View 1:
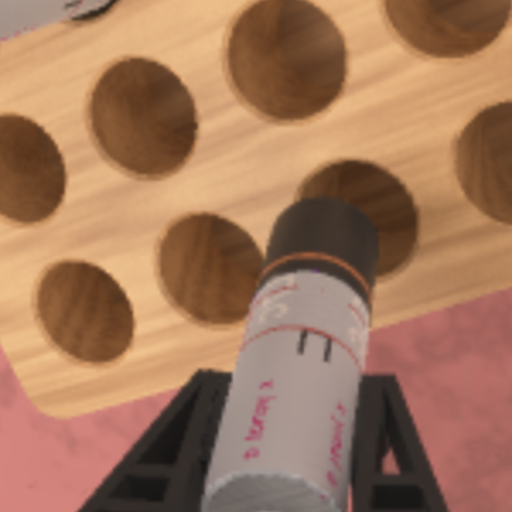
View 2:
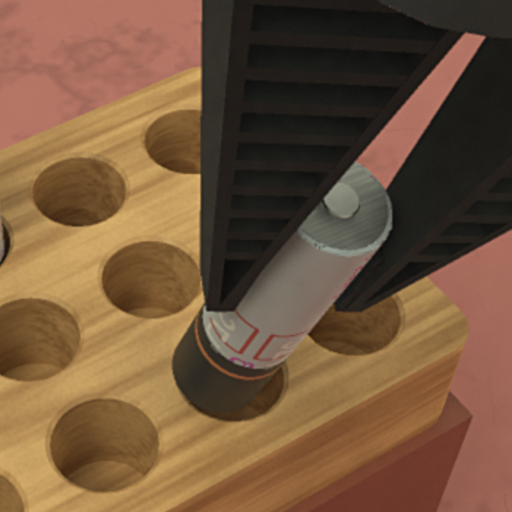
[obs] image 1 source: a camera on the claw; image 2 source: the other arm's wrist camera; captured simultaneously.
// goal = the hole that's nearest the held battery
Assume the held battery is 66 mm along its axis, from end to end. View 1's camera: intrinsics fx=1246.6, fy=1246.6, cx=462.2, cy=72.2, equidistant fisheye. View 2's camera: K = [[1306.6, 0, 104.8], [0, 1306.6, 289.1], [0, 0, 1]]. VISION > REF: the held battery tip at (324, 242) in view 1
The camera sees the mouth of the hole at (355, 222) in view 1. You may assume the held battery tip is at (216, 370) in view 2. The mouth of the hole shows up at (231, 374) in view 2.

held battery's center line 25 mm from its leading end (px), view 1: (307, 332)
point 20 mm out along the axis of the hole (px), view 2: (238, 314)
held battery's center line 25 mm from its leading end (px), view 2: (256, 315)
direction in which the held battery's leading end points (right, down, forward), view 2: [-0.22, 0.45, 0.87]
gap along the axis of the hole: 5.1 mm
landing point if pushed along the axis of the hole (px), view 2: (214, 385)
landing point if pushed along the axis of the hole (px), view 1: (334, 232)
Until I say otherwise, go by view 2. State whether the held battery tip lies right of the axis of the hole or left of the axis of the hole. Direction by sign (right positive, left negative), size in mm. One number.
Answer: -3.1
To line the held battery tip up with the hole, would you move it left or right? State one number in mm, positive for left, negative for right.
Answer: -3.1
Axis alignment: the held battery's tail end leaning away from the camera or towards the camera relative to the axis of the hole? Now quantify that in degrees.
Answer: 9° towards
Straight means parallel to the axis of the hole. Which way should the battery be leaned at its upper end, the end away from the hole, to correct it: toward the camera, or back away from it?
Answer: Back away from it
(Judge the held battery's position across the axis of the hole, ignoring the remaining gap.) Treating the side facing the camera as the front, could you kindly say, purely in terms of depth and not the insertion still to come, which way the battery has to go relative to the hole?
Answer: Toward the back
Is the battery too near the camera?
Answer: Yes
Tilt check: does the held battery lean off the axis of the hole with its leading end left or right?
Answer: left
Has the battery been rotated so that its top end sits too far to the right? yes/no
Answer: yes
